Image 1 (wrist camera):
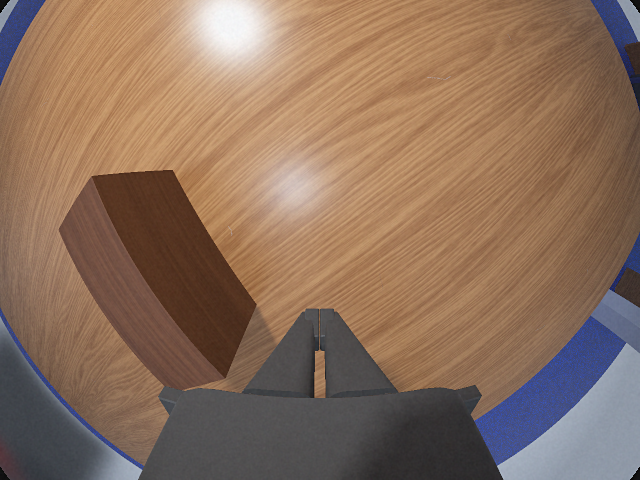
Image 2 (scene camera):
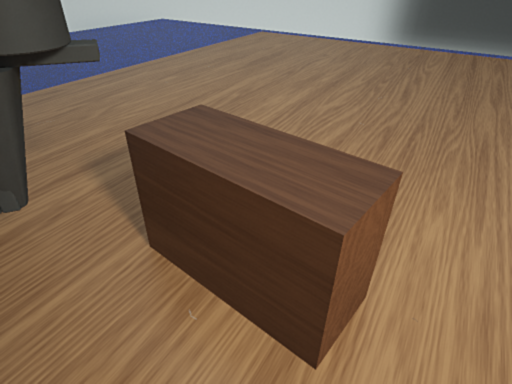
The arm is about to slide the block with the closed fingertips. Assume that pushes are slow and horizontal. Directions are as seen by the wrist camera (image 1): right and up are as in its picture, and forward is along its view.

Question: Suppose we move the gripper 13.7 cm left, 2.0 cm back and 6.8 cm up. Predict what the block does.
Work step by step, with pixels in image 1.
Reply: The push goes from [319, 315] to [86, 186].
In image 1, it goes mostly left.
The center of mass is at [161, 274]. Projected to the push's height, it's at [135, 294].
The push's line passes above the center of mass.
Pushing left, above the center of mass, turns it counterclockwise.
Answer: It slides, and turns counterclockwise by about 20° (seen from above).

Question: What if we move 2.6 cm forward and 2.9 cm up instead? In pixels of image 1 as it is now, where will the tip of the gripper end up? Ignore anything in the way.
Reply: [319, 253]

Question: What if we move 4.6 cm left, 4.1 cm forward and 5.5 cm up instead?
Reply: [249, 211]

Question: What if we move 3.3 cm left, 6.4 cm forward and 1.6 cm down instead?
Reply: [275, 309]
